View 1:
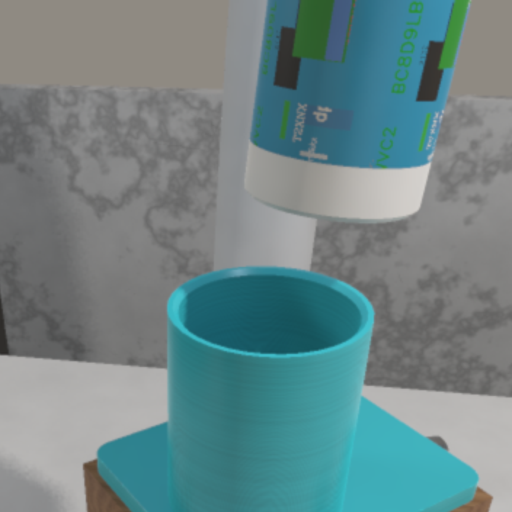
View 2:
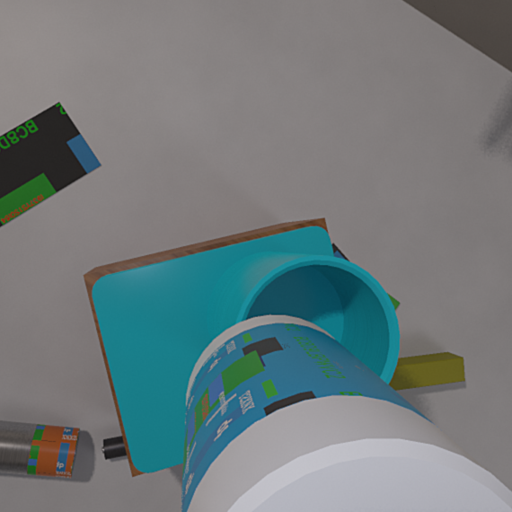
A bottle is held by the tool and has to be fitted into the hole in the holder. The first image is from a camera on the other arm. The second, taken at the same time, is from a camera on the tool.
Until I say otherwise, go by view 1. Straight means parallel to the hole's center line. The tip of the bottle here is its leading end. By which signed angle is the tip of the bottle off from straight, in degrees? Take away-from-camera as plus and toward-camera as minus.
-5°

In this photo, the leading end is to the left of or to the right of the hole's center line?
right

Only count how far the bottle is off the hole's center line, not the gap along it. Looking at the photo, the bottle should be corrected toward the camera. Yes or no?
Yes

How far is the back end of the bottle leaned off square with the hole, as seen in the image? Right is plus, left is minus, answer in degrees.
4°

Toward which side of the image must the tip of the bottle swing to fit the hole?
Right

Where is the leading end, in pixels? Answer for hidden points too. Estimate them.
[329, 199]

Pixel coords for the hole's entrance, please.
[269, 306]

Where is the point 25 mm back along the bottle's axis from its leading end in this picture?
[343, 126]

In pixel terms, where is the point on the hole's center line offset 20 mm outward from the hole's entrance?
[273, 254]

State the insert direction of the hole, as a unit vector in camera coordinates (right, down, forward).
[0.01, 0.81, 0.58]

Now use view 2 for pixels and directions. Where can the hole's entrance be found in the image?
[319, 342]

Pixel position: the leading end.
[273, 400]

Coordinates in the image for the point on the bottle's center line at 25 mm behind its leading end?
[283, 424]

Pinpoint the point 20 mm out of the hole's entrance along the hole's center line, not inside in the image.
[335, 351]

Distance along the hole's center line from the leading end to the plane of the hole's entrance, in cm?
3.2 cm

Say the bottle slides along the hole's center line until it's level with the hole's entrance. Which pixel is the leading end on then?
[255, 379]

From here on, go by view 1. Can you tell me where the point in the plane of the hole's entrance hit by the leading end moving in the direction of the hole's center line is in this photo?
[319, 280]
